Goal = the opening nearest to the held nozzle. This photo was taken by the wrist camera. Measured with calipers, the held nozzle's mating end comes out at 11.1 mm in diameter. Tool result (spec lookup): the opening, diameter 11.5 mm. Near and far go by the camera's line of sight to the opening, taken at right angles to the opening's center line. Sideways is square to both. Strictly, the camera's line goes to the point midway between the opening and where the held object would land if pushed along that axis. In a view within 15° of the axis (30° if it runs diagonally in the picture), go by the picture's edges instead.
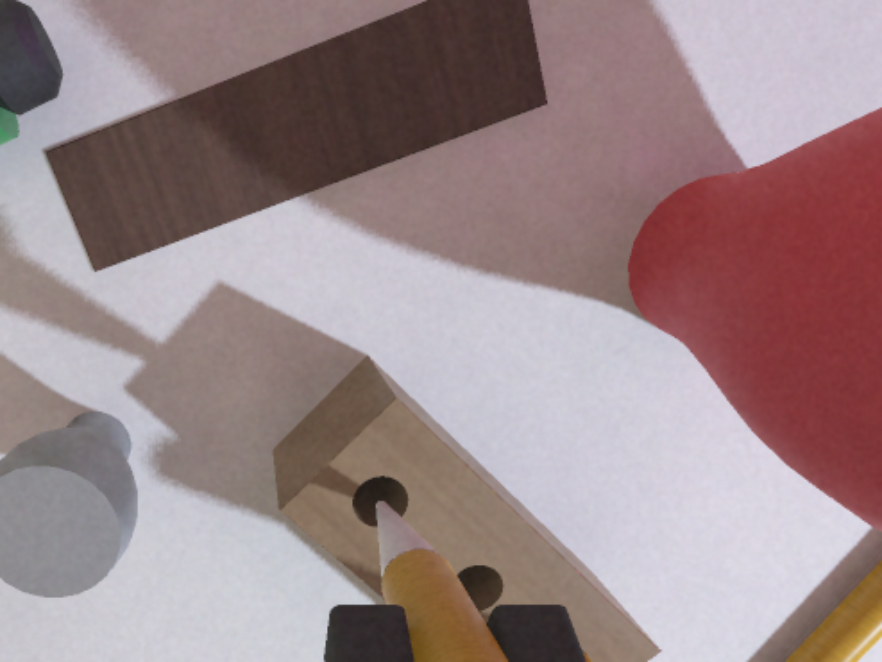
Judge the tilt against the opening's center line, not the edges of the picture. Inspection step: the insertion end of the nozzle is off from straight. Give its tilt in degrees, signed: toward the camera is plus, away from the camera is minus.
-4°
